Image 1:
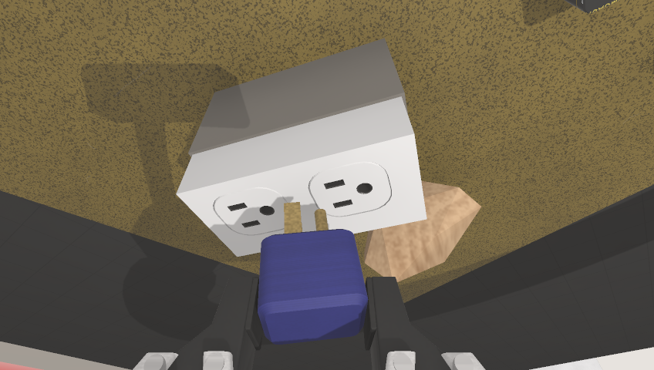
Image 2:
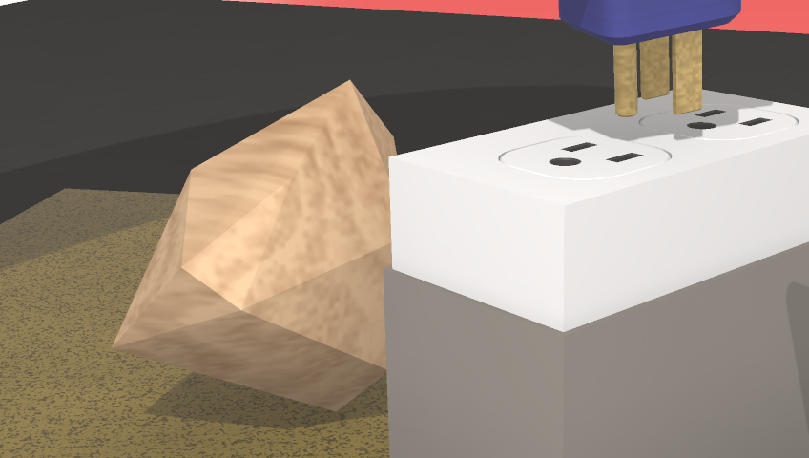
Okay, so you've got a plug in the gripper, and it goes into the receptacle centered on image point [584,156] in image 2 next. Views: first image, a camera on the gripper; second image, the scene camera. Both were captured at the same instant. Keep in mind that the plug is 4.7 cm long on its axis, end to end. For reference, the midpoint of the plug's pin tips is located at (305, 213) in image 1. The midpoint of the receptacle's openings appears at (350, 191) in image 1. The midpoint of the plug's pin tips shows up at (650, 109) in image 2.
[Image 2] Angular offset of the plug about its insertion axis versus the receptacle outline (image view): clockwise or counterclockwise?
clockwise
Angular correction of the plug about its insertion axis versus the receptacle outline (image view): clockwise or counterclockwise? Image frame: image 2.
counterclockwise
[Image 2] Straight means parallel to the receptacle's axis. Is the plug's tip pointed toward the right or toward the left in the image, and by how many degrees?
Toward the right, 2°
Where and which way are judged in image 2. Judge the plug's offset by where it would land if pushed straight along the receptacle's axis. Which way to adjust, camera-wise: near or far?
Near.
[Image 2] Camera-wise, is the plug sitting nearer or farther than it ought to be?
farther
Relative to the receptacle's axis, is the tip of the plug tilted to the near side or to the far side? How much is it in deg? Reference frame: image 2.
Far side, 6°
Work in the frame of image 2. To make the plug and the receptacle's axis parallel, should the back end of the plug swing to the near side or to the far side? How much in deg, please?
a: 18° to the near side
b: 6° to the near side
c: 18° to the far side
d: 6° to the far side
d
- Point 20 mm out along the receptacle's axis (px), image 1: (354, 231)
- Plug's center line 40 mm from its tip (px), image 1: (313, 305)
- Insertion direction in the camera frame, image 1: [-0.02, -0.72, 0.70]
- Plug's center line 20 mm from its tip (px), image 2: (648, 17)
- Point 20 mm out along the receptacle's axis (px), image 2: (585, 61)
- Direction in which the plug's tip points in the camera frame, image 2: [0.09, 0.92, 0.39]
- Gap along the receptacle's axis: 7.0 mm
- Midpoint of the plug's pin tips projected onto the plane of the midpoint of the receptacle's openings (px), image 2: (649, 141)
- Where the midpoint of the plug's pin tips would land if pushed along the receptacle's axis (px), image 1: (306, 200)
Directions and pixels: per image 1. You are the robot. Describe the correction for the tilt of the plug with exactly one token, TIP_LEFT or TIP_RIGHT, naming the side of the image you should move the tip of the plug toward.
TIP_RIGHT
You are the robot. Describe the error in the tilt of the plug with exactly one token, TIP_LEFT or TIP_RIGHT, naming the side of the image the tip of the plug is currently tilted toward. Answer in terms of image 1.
TIP_LEFT
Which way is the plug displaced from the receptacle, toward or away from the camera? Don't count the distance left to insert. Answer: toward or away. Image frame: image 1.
away
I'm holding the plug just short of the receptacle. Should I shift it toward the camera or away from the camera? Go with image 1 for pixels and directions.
I should shift it toward the camera.
